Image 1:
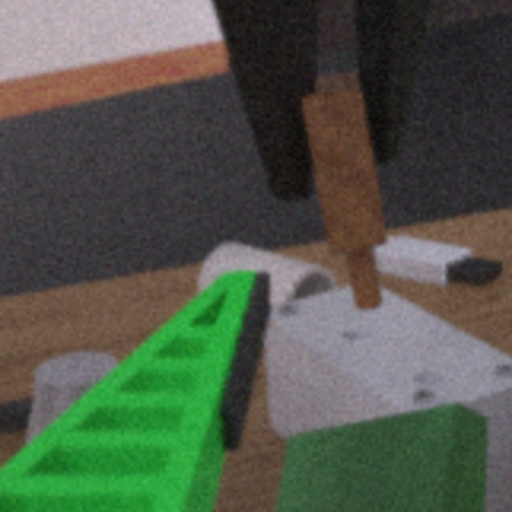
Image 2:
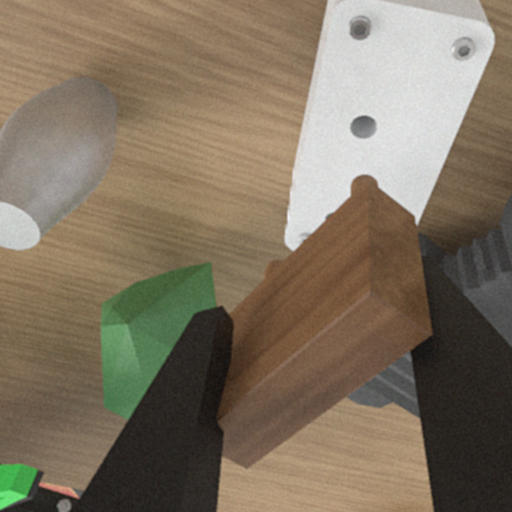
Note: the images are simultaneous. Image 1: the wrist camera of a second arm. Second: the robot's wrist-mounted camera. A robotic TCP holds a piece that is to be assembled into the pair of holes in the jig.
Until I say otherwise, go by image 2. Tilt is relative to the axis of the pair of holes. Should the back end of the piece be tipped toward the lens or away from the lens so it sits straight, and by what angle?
Away from the lens, 10°

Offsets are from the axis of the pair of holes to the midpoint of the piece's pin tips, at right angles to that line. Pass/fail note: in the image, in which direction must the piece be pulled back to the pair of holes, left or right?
Right

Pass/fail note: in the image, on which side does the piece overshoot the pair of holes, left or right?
Left

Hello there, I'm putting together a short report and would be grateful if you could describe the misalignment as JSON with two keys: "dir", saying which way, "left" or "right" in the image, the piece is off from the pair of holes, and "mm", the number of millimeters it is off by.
{"dir": "left", "mm": 6}

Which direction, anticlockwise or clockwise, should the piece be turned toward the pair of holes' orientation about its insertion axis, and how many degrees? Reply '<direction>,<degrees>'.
anticlockwise,28

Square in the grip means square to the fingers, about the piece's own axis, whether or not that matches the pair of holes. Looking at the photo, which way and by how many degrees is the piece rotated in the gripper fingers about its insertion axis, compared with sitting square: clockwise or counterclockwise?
counterclockwise, 30°
